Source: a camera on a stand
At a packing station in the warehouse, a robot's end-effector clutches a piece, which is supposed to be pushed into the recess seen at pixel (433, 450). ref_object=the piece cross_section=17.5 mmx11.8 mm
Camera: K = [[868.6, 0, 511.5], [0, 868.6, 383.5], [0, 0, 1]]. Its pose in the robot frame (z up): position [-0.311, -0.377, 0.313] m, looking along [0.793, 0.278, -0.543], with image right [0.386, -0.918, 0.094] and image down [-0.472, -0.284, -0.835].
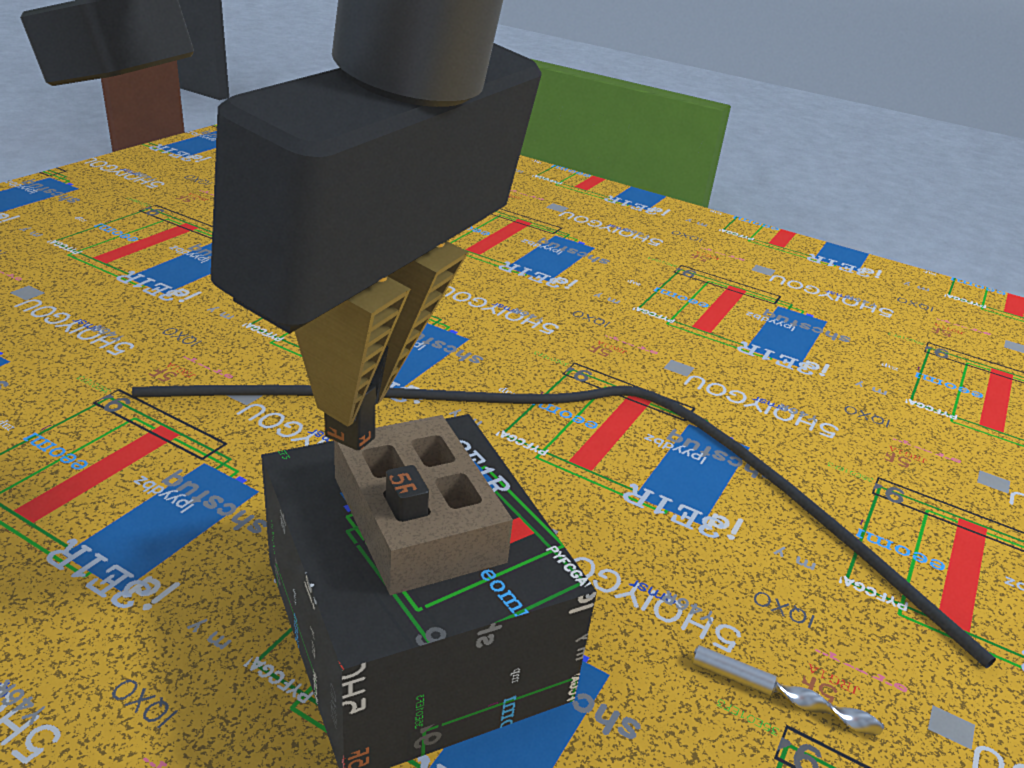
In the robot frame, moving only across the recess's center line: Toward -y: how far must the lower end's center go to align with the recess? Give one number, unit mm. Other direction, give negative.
25.4

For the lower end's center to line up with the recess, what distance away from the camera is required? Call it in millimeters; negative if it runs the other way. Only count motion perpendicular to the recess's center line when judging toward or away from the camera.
8.6

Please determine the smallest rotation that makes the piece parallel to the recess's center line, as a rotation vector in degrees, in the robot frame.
[0, 0, 0]

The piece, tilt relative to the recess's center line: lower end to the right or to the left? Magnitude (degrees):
0 degrees

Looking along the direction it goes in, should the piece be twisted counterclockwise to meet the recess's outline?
No.

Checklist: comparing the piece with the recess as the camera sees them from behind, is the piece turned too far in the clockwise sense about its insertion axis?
No

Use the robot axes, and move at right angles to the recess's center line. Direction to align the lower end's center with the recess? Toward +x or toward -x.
+x

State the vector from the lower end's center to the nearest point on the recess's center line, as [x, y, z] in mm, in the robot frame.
[23.6, -25.4, 0.0]

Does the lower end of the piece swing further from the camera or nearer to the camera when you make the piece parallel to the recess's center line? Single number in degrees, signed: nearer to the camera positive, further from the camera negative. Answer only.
0

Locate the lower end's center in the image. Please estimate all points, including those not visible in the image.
(350, 436)

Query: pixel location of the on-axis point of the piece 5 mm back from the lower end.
(349, 426)

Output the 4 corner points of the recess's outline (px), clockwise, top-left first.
(409, 440), (439, 434), (457, 461), (425, 468)

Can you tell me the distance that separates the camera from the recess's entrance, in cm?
36.6 cm

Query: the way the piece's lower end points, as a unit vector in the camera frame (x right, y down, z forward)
[-0.09, 0.83, 0.54]

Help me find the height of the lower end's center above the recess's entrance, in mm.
13.0 mm

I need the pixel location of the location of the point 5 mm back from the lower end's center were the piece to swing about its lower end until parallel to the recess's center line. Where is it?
(349, 426)

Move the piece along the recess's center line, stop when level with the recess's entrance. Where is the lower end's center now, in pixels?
(350, 462)

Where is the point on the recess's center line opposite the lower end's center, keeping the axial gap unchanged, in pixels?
(434, 425)
